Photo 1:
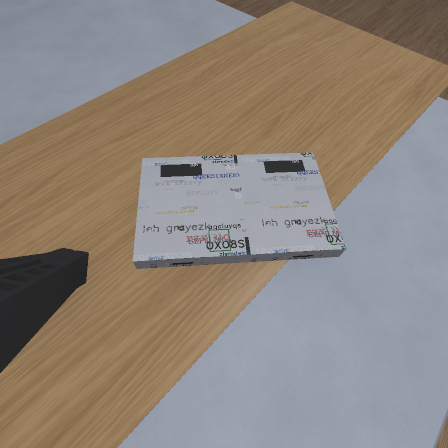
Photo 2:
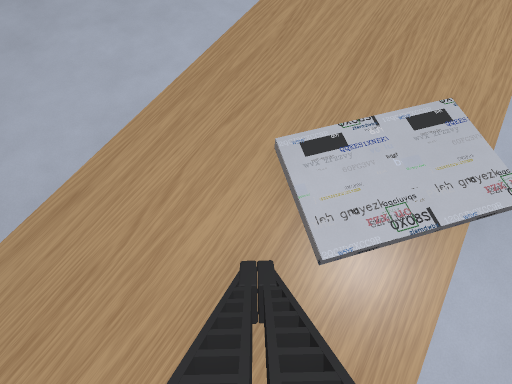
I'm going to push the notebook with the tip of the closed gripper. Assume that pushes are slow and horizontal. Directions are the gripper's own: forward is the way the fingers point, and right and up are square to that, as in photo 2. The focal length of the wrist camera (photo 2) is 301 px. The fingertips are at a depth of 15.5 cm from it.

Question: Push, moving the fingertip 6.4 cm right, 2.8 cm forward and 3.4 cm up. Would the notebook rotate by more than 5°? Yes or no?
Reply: No

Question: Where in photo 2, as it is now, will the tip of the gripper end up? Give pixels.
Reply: [365, 197]

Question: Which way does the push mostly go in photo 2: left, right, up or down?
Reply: right
